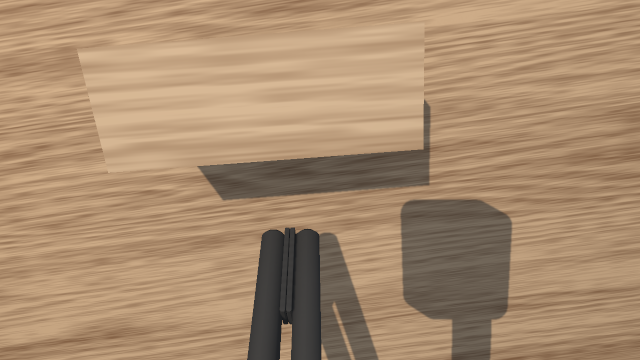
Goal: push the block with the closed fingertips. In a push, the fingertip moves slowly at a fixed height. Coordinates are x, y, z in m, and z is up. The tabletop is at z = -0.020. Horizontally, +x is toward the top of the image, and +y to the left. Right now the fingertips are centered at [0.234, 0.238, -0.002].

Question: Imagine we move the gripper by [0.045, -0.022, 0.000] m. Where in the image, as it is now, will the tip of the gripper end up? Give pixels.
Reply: [356, 108]

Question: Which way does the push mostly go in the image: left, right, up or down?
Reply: up

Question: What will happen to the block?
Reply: It slides, and turns counterclockwise by about 20° (seen from above).

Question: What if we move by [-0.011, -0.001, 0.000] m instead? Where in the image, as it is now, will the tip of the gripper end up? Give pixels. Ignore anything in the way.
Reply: [295, 264]

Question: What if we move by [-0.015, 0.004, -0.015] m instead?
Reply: [285, 254]

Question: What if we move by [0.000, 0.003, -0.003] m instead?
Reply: [284, 232]

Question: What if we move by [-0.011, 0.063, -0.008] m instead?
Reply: [130, 254]
